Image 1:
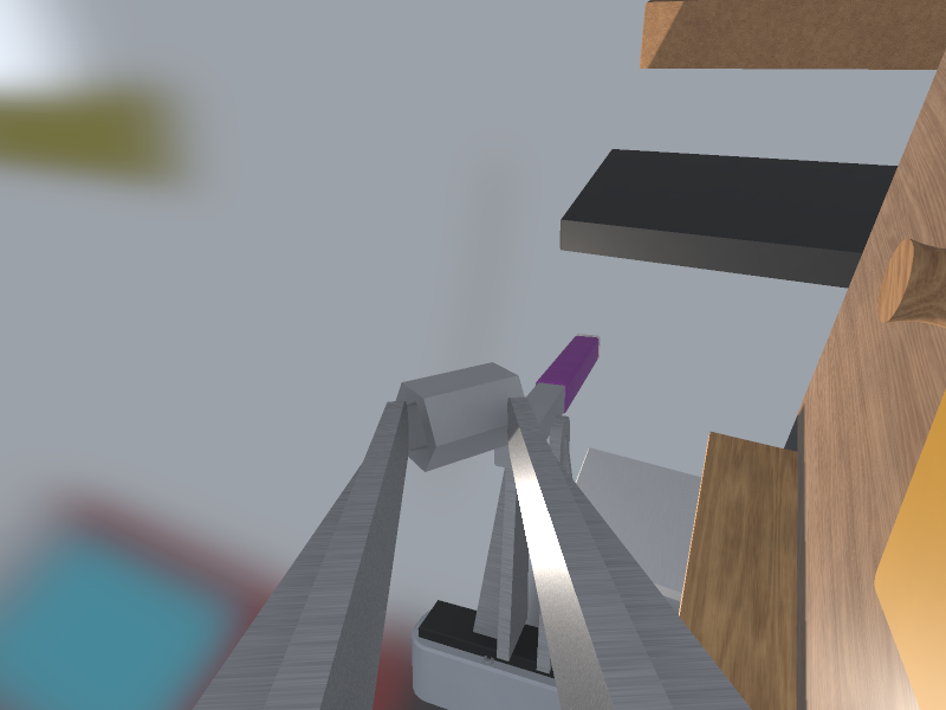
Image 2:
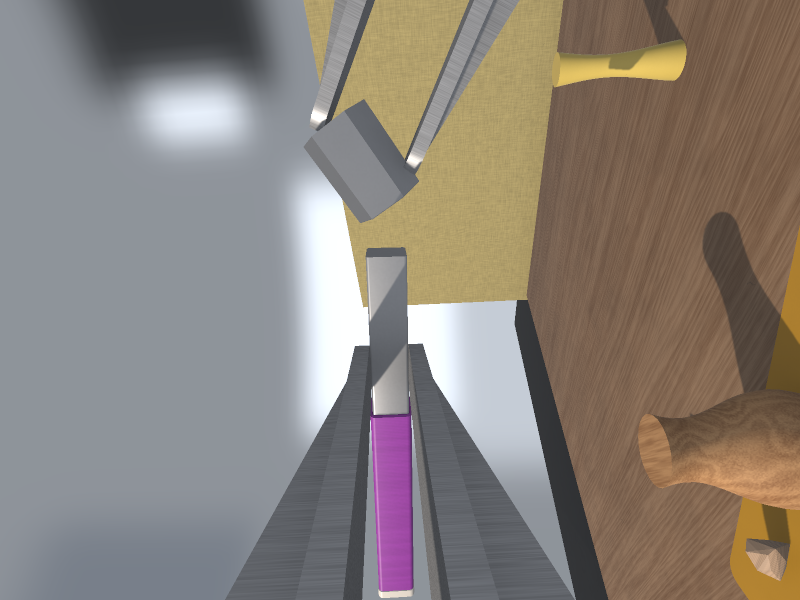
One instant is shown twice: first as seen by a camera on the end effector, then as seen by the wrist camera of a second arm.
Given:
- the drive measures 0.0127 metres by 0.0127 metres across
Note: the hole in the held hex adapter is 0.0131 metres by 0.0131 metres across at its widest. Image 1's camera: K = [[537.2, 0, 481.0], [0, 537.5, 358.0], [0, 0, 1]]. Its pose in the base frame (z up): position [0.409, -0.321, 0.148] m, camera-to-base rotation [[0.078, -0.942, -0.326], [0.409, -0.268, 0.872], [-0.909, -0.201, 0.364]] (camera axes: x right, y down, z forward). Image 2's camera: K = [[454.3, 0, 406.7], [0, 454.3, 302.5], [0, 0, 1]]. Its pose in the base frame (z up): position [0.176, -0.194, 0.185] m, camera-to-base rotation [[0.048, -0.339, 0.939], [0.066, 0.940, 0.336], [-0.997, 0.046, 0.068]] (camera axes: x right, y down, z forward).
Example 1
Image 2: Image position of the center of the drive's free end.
(386, 252)
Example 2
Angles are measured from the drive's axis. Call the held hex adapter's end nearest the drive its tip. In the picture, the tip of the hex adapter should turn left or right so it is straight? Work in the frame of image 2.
left
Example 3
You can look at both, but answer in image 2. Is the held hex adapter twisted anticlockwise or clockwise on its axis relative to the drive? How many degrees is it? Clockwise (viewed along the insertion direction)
26 deg anticlockwise
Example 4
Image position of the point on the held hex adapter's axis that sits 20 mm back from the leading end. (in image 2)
(355, 155)
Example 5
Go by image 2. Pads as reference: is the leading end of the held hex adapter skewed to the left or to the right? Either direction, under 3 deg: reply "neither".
right
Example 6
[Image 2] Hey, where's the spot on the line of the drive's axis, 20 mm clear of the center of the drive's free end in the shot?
(384, 187)
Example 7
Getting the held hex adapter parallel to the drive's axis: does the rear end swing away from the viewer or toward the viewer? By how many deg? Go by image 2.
0 deg
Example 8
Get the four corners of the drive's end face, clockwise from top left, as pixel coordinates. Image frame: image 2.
(366, 248), (405, 247), (407, 256), (365, 257)
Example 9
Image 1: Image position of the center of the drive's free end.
(511, 452)
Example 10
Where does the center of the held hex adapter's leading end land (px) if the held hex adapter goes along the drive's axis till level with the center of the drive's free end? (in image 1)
(516, 388)
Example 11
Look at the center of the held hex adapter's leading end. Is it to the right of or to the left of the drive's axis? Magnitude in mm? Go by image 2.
1.6 mm right
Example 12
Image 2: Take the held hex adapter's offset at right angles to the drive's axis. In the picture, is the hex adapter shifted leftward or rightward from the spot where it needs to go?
It's shifted rightward.
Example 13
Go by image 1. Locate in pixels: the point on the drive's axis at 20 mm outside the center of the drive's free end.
(491, 479)
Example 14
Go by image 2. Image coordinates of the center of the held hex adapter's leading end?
(389, 202)
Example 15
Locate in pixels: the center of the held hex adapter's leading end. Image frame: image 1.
(504, 401)
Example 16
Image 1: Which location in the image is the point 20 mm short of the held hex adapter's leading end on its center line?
(450, 416)
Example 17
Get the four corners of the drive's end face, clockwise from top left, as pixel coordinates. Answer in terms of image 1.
(494, 433), (528, 438), (528, 471), (494, 465)
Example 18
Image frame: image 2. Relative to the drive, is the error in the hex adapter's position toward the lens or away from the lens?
Away from the lens
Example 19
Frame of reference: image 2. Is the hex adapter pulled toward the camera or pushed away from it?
pushed
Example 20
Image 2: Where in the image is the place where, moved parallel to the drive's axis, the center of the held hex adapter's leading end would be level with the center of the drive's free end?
(390, 236)
